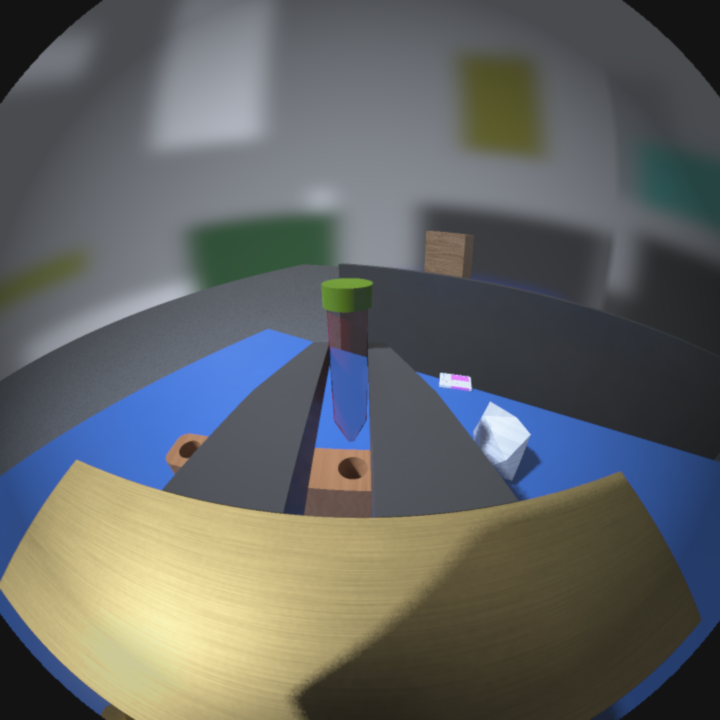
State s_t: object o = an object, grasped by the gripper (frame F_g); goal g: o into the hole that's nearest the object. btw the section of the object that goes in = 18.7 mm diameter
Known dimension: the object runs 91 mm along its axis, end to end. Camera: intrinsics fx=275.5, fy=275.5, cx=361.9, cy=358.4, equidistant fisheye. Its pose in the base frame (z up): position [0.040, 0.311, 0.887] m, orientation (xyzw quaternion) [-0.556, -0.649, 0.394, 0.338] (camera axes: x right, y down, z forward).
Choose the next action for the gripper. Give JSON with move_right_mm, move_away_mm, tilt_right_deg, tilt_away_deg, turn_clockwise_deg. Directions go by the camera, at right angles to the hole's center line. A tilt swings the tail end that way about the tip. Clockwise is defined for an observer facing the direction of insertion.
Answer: {"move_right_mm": 0.5, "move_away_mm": -0.1, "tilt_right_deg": 0, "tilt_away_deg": 0, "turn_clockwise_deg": 0}
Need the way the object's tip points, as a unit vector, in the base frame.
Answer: [0.00, 0.00, -1.00]
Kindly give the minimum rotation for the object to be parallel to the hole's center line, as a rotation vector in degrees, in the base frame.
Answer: [0, 0, 0]
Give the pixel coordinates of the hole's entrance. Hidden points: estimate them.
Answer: (352, 467)
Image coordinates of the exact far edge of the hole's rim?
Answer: (352, 457)
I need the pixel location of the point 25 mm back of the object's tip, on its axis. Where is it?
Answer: (350, 406)
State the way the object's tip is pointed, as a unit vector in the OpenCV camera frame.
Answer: [0.00, 0.89, 0.46]
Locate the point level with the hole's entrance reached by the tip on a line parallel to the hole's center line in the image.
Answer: (352, 467)
